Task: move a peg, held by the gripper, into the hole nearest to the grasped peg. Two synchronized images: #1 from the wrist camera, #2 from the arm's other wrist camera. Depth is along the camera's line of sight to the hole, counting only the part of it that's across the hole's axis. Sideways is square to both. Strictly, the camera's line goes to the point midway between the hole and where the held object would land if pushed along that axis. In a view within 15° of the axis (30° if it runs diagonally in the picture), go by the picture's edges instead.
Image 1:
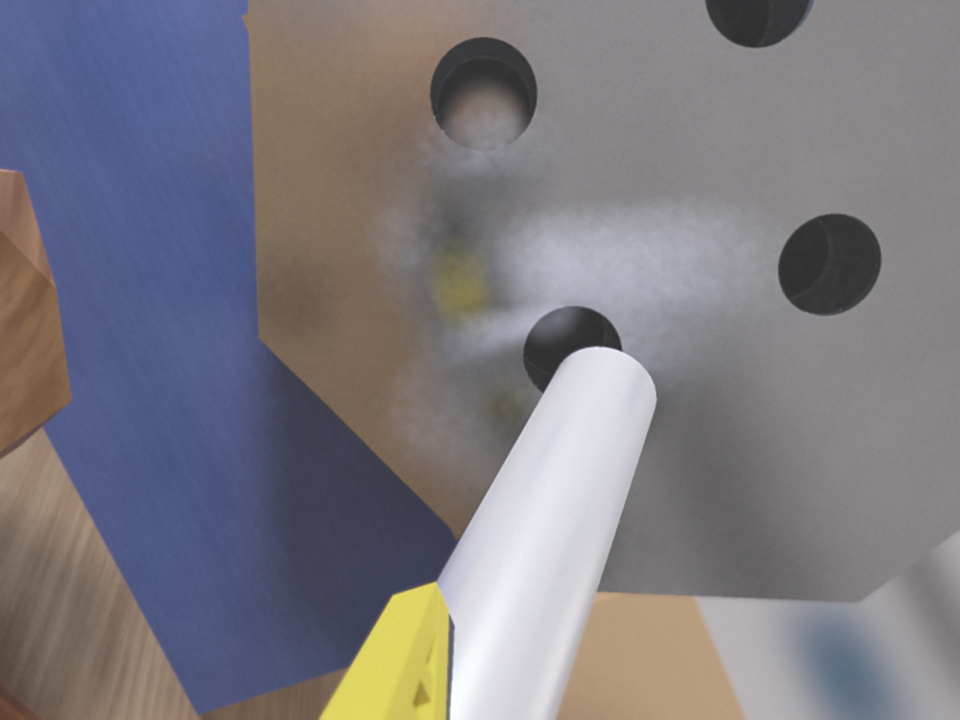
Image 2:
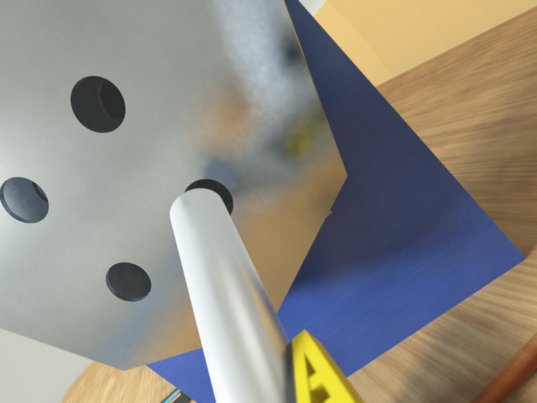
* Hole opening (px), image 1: (572, 354)
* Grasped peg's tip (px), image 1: (603, 392)
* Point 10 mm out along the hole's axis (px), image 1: (578, 365)
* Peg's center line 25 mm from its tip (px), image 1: (571, 465)
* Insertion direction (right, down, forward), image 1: [0.01, -0.24, 0.97]
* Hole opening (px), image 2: (207, 203)
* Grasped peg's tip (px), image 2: (197, 211)
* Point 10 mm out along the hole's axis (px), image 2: (202, 212)
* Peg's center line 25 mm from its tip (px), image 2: (212, 252)
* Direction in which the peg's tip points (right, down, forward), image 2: [-0.35, -0.53, 0.78]
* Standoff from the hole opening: 21.2 mm
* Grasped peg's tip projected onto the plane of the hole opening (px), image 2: (209, 193)
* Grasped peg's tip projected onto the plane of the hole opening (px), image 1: (589, 366)

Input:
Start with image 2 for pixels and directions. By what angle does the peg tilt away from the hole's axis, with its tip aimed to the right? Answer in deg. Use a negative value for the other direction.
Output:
-27

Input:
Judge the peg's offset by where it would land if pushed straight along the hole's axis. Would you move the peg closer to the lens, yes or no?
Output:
No

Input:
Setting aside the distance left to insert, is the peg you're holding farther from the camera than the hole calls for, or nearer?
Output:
Nearer

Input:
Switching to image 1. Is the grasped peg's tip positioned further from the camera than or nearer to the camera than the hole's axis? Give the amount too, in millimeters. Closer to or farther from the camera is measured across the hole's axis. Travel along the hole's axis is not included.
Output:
4.5 mm further
